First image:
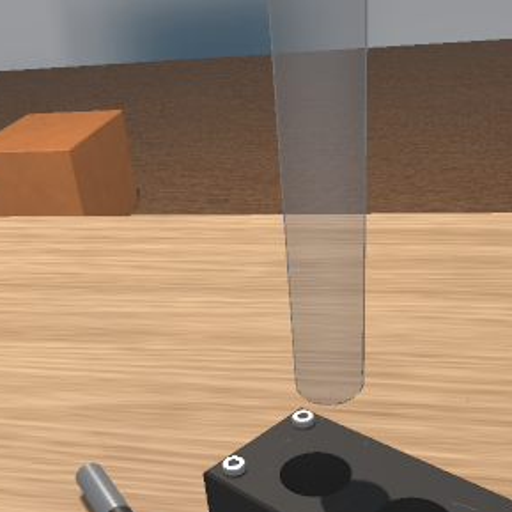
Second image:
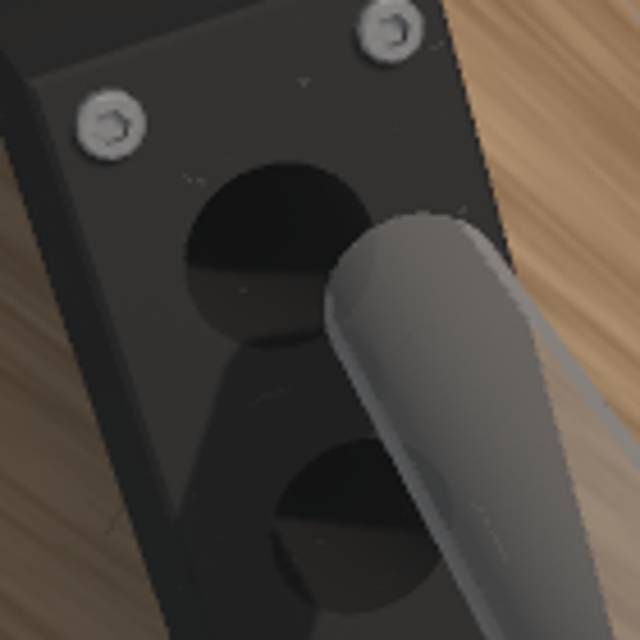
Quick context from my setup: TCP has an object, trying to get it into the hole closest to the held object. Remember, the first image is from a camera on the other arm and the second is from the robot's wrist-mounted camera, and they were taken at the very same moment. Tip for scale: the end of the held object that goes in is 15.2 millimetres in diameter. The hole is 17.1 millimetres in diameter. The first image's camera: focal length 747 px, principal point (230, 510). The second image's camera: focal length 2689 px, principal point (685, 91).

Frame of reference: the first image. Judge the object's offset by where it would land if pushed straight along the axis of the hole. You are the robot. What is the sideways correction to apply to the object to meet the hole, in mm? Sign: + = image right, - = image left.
-4 mm
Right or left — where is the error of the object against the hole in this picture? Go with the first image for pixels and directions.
Right
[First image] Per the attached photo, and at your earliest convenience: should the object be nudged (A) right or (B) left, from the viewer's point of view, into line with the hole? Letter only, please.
B
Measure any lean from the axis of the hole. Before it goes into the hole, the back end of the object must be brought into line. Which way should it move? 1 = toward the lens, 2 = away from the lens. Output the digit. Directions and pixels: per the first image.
2
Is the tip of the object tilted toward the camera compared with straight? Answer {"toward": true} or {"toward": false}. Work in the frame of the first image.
{"toward": false}
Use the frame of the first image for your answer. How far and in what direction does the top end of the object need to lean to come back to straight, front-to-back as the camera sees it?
5° away from the camera
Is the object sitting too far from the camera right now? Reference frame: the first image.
Yes
